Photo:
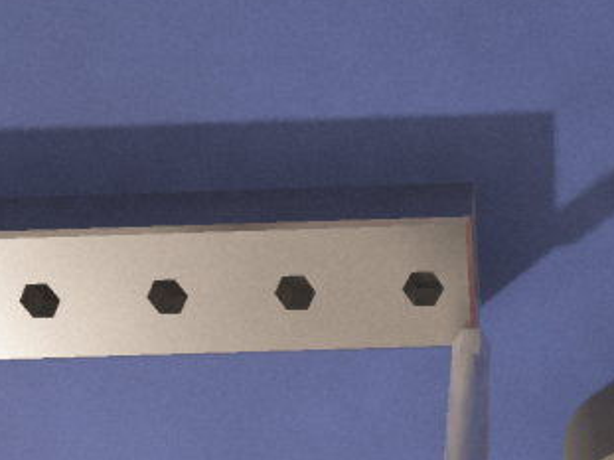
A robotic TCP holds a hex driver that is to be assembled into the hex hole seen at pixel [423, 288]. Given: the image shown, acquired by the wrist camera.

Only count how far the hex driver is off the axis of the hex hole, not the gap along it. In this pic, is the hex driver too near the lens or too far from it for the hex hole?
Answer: Too far
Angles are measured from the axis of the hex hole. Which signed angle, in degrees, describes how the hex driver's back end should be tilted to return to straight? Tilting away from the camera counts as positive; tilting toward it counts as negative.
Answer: -4.3°
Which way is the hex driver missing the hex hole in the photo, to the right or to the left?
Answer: It's missing it to the right.
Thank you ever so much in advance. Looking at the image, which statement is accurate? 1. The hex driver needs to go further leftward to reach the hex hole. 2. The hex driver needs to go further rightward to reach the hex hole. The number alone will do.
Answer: 1
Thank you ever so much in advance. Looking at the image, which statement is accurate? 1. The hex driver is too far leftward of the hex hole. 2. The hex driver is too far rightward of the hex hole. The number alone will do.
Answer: 2
